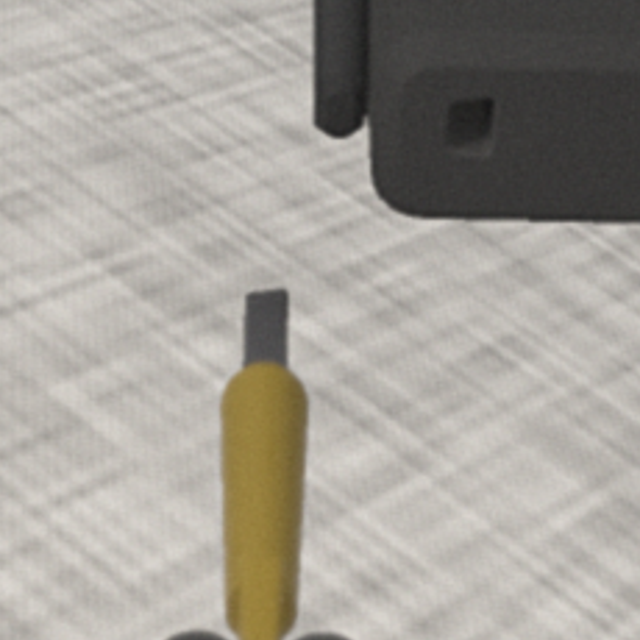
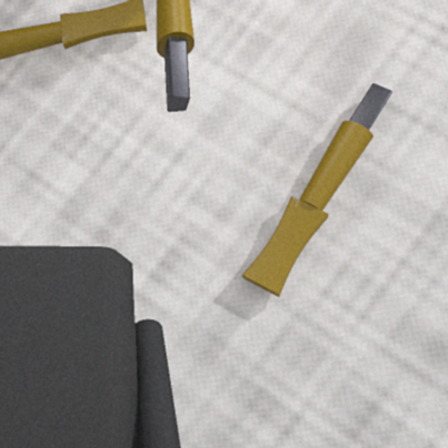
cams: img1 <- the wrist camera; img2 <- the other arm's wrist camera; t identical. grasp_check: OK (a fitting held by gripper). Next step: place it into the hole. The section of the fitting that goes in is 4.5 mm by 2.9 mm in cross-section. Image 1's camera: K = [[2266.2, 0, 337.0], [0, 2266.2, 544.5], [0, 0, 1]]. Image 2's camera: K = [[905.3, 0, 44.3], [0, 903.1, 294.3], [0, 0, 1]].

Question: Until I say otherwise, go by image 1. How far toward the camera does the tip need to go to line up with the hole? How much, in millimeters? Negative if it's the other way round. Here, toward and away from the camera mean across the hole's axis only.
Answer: -1.3

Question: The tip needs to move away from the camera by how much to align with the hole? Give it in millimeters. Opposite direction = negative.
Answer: 1.3

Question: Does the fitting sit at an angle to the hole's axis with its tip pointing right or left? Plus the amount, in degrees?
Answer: 0°
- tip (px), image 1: [266, 313]
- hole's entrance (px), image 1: [470, 127]
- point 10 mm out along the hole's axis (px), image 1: [478, 200]
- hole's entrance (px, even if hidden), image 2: [76, 260]
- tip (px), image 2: [178, 104]
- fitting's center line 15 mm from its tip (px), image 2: [173, 18]
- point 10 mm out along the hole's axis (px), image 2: [75, 194]
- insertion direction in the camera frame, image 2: [0.00, 0.94, -0.34]
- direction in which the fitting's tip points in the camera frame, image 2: [0.00, 0.94, -0.34]
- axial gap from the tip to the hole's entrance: 24.5 mm
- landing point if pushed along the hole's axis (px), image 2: [187, 261]
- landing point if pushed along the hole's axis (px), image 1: [269, 122]

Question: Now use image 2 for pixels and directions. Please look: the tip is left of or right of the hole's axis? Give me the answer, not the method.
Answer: right
